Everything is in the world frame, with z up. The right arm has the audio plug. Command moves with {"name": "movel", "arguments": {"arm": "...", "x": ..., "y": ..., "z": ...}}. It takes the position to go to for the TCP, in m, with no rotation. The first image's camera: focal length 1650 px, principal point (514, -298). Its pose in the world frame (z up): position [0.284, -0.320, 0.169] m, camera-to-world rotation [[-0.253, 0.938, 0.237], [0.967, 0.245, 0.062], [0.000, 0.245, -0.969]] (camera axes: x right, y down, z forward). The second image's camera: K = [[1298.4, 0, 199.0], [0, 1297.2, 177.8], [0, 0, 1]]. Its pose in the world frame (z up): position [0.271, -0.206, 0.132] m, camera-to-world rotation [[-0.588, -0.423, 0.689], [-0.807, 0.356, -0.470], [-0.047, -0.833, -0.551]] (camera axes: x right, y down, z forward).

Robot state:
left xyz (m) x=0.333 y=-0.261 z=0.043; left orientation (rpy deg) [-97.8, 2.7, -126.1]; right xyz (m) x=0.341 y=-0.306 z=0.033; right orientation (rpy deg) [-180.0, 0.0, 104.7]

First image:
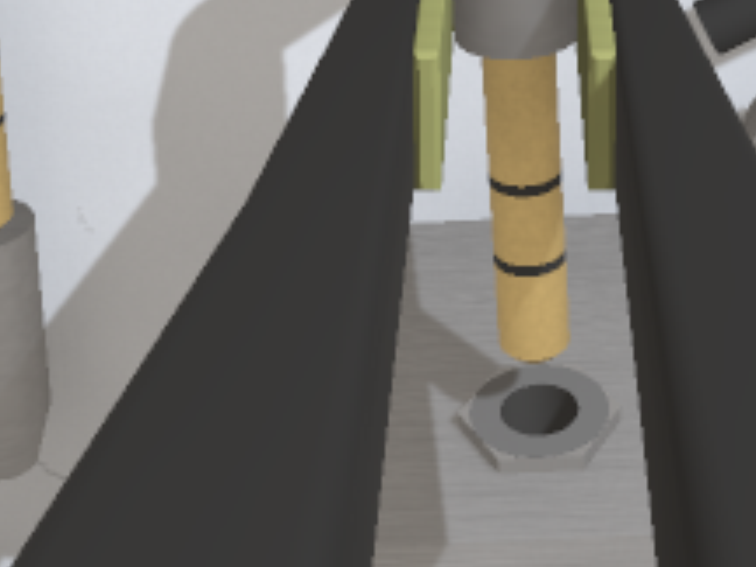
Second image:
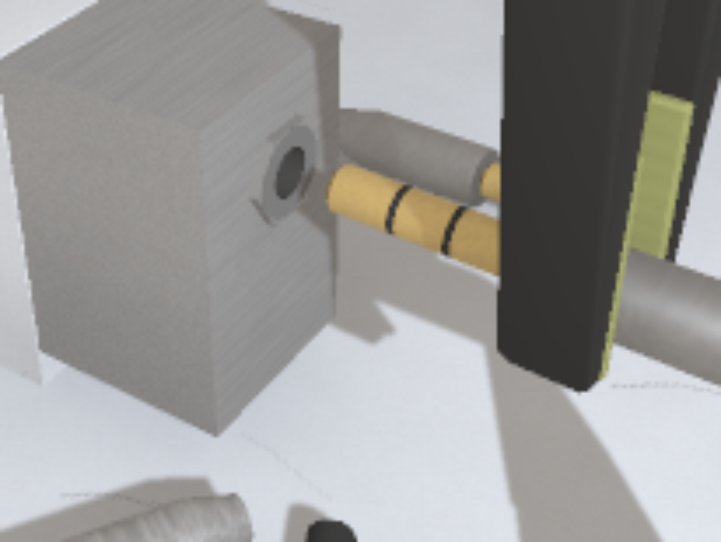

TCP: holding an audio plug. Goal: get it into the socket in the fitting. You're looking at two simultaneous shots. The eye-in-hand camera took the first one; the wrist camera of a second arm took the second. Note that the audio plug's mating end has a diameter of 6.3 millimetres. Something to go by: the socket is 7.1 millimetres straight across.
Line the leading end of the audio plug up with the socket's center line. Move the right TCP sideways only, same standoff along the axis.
{"name": "movel", "arguments": {"arm": "right", "x": 0.341, "y": -0.306, "z": 0.033}}
